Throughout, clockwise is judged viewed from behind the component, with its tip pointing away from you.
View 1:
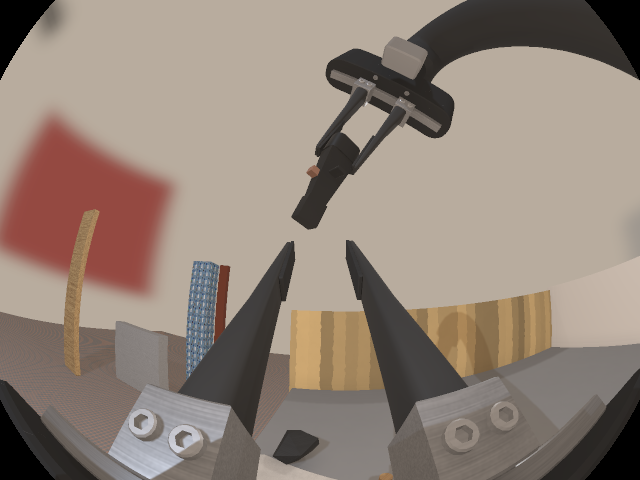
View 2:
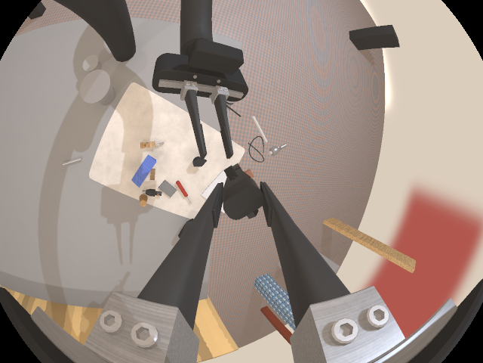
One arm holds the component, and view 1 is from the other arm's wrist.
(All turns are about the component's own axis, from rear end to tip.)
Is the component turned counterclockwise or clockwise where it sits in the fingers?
counterclockwise

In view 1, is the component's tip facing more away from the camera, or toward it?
toward
